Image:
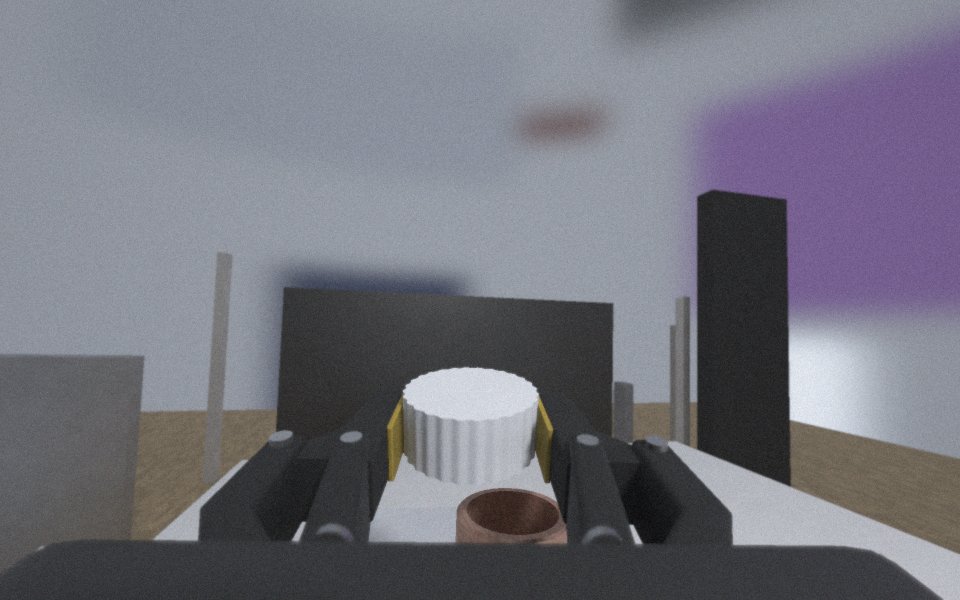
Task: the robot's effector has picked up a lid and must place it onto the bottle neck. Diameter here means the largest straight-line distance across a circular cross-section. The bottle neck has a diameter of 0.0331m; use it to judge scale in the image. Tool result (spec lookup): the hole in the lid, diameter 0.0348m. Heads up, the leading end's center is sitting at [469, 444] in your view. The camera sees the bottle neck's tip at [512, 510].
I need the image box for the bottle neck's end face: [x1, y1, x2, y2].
[459, 488, 567, 539]
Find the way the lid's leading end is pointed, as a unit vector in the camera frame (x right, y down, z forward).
[-0.02, 0.98, 0.18]
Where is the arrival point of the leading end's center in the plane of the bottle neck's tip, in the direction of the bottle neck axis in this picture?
[468, 510]
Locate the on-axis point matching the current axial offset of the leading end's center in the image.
[513, 444]
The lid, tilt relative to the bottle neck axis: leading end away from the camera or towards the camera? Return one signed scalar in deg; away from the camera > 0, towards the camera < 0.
13
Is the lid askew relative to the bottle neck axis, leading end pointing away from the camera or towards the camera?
Away
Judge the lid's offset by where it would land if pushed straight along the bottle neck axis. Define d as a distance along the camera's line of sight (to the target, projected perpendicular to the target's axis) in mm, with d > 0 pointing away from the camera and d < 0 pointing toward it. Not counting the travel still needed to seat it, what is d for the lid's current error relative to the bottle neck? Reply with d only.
-1
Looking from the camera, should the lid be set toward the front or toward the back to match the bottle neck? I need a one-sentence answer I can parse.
It should be set toward the back.
